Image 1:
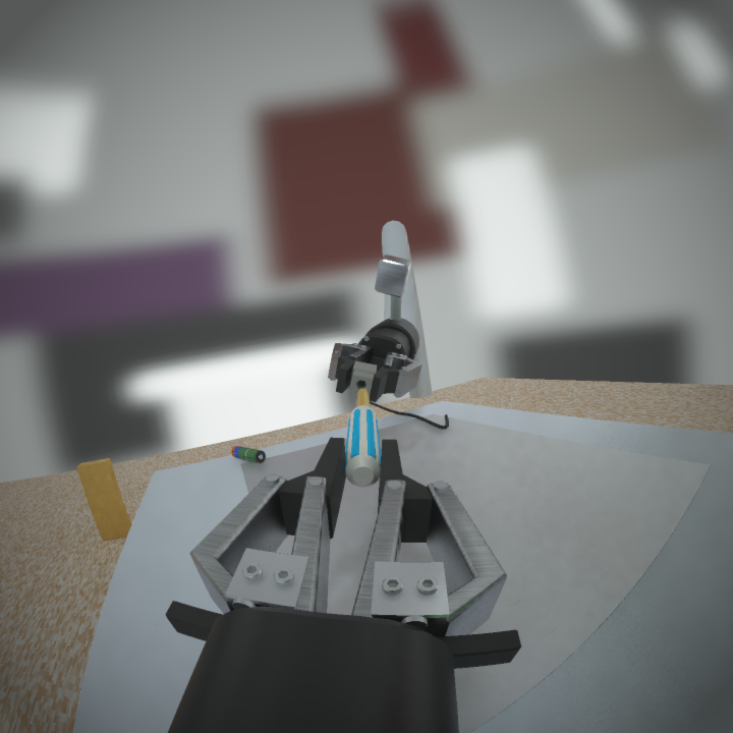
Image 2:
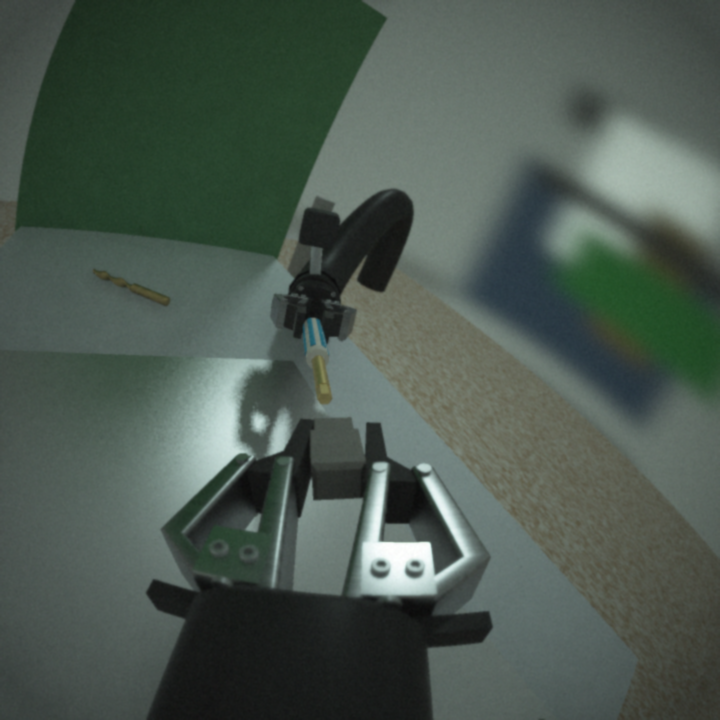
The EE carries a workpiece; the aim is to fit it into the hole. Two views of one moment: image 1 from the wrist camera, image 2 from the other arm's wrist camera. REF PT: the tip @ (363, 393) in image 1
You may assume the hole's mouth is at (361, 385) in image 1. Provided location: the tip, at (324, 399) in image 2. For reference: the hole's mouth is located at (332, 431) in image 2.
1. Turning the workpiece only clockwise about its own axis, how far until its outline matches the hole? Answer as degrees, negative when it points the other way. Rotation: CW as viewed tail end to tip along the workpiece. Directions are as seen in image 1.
2
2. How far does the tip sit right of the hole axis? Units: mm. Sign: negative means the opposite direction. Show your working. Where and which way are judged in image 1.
Tip at (363, 393), hole at (361, 385)
Gap along the axis ≈ 25.9 mm
Pushed straight in, it lands at (365, 381)
Its miss has a component of 3.2 px right
Scale that way ≈ 1.27 px/mm
Offset = 3.2 / 1.27 = 2.5 mm
So: 2.5
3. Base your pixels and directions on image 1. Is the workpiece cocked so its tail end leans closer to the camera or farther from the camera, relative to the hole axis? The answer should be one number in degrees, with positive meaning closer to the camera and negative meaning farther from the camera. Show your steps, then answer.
If it were straight, the workpiece would be seen about 20° from end-on
It's seen about 16° from end-on
Its tail end leans 20 - 16 = 4° closer to the camera, so its tip points farther from the camera
So: 4
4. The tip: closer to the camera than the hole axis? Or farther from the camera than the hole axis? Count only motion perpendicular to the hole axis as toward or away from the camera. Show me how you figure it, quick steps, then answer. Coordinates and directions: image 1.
Image 1: tip at (363, 393), hole at (361, 385)
Image 2: tip at (324, 399), hole at (332, 431)
Let g be the gap along the axis, d the offset away from image 1's camera, and s the offset to the right in image 1
s ≈ 2.5 mm
In image 1 it looks 5.3 mm out along the axis: 0.33 g + 0.94 d - 0.01 s = 5.3
In image 2 it looks 16.8 mm out along the axis: 0.53 g - 0.85 d + 0.06 s = 16.8
Solving: g = 25.9 mm, d = -3.4 mm
So: Closer
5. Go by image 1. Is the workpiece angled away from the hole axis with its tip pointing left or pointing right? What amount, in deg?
Left, 3°
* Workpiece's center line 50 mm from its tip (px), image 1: (363, 417)
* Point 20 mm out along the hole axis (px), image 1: (359, 393)
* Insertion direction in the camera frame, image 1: [0.06, -0.27, 0.96]
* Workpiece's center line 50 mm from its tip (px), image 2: (317, 359)
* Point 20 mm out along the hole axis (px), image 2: (330, 410)
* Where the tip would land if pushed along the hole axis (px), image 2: (326, 425)
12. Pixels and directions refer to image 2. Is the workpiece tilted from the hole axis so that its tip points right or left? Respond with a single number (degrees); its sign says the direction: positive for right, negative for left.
3
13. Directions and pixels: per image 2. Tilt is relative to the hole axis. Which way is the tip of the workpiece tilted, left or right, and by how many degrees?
Right, 3 degrees
